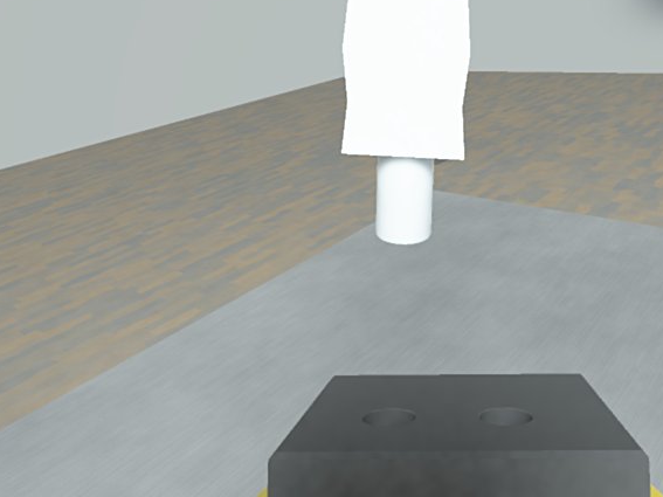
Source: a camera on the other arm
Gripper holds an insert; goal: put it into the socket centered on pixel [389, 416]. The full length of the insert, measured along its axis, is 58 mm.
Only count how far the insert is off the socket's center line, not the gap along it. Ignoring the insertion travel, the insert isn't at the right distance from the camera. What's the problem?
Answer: It's too close to the camera.

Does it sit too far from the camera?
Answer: No.

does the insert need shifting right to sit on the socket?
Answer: no

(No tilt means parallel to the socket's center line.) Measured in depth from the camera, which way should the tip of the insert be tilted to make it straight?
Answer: Toward the camera

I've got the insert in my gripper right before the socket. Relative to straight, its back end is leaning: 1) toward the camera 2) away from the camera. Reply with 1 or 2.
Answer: 1

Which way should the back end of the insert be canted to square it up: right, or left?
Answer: It should be canted left.
